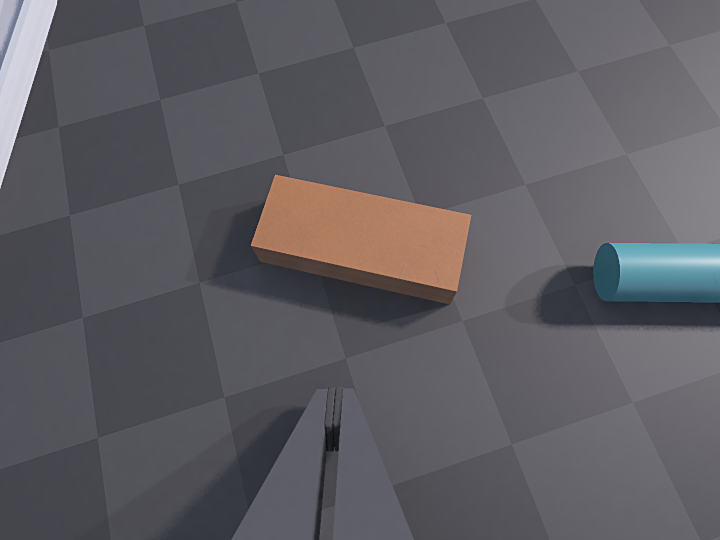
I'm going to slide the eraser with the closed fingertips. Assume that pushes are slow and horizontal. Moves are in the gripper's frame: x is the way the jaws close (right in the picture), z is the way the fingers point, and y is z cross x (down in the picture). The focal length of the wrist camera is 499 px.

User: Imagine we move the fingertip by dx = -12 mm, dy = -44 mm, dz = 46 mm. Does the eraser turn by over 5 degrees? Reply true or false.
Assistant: true

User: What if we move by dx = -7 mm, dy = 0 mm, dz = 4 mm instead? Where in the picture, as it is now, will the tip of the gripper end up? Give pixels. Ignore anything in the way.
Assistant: [312, 391]

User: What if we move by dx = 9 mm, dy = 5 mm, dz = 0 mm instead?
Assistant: [370, 414]

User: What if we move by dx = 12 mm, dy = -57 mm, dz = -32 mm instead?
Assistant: [381, 261]

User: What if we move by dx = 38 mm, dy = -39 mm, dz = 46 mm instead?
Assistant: [455, 205]
